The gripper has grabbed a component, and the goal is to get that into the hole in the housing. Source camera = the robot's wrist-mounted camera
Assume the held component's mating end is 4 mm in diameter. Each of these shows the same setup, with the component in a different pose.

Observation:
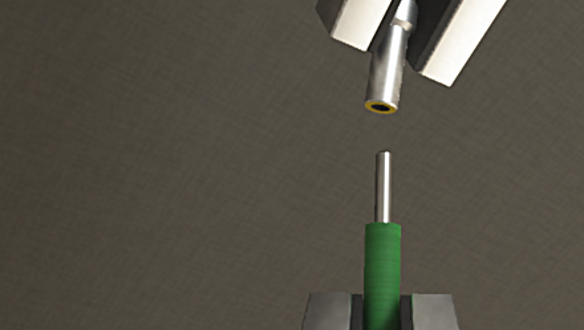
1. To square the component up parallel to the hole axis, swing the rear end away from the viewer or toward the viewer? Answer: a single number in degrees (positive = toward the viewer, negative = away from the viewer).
-5

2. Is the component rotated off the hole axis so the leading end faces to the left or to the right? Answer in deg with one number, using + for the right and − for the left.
-7
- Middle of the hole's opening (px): (380, 107)

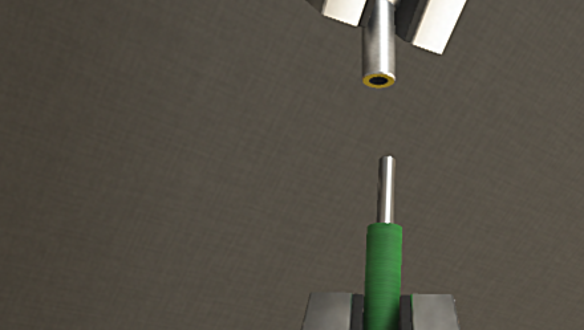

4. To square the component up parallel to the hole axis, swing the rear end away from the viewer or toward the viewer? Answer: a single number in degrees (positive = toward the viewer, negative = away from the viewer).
-5

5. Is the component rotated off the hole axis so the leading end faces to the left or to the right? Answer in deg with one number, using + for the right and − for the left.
3
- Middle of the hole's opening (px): (378, 80)

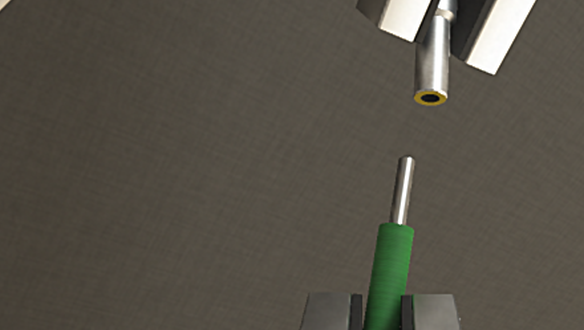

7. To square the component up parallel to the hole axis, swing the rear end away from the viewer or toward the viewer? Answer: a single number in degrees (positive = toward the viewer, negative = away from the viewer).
-3

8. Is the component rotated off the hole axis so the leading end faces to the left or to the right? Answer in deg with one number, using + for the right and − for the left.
6
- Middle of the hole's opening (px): (430, 98)

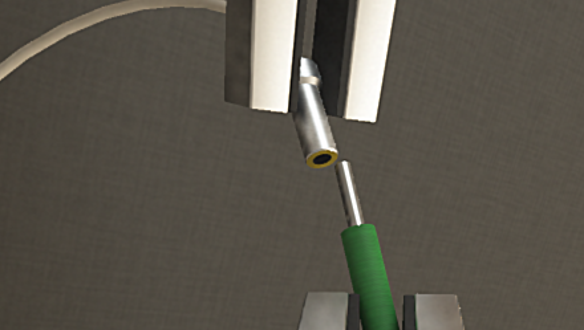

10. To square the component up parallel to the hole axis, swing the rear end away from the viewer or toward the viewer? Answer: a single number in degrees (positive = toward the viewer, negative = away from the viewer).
3

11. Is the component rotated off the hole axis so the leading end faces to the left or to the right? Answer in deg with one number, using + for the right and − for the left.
4
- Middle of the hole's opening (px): (322, 159)

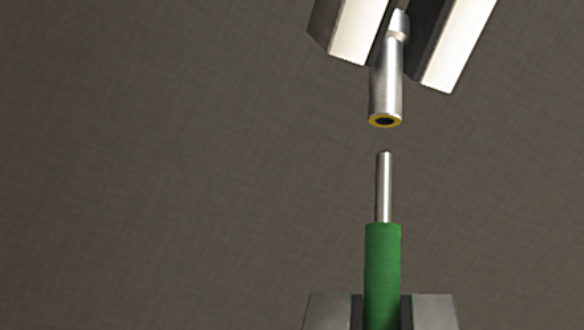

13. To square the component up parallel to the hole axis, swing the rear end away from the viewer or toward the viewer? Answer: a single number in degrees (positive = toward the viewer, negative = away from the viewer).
0

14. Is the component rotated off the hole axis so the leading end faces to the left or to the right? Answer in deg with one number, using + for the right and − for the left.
0
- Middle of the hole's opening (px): (384, 121)

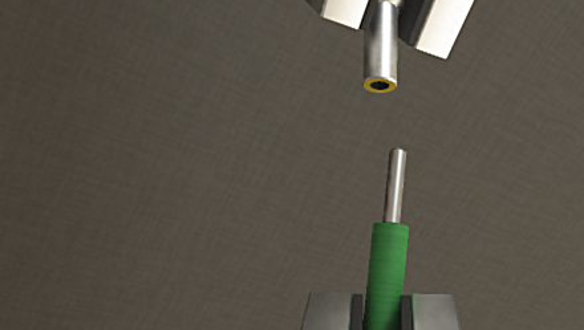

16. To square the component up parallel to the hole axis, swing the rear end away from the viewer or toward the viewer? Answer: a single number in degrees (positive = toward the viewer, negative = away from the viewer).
5

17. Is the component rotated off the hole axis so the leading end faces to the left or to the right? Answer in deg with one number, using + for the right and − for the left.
5
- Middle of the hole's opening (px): (379, 85)

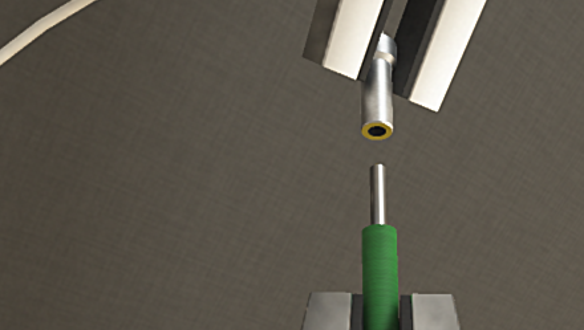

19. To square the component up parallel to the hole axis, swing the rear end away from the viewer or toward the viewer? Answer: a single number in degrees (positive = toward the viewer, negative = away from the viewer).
0

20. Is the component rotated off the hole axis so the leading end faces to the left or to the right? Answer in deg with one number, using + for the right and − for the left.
0
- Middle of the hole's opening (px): (377, 131)
